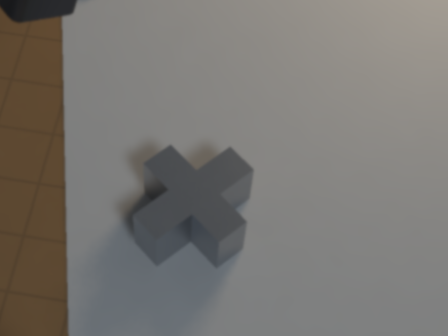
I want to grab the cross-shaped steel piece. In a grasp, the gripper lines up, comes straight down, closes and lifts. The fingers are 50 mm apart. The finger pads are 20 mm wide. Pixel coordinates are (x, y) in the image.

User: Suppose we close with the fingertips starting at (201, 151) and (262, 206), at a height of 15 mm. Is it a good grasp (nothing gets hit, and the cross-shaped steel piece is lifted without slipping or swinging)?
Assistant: Yes
